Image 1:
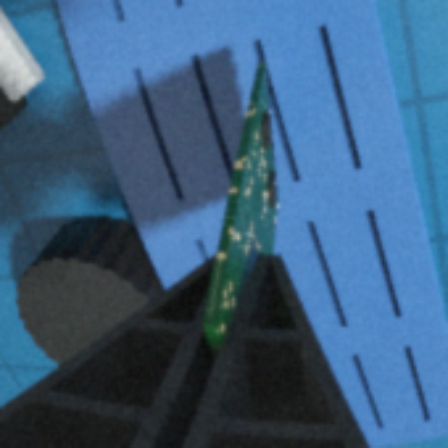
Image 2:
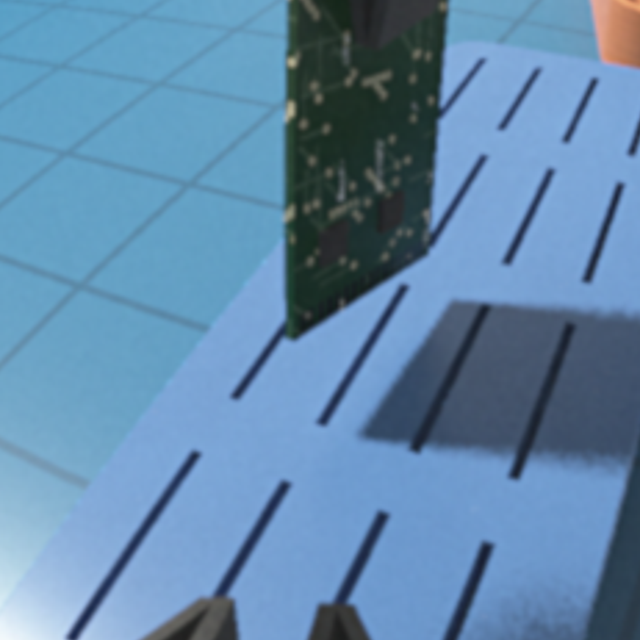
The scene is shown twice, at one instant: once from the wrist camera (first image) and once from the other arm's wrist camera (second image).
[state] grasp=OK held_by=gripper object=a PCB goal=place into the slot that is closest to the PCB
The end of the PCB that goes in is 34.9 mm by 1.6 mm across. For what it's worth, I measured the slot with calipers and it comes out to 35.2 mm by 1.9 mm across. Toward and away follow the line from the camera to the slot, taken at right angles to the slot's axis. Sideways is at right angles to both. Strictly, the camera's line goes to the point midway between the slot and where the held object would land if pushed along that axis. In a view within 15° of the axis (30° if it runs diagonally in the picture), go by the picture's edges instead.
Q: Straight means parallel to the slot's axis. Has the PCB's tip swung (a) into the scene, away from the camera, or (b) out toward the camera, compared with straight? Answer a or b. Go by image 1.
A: b
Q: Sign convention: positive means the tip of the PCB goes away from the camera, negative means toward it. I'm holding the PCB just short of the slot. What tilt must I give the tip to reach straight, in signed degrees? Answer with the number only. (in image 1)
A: 10
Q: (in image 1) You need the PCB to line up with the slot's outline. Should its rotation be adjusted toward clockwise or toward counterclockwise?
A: It should be adjusted toward counterclockwise.
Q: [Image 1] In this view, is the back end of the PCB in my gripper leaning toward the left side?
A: No
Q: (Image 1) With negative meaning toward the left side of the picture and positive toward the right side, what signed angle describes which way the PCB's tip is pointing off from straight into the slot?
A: -7°
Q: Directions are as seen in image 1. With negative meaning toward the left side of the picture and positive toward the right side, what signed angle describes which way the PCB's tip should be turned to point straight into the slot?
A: +7°
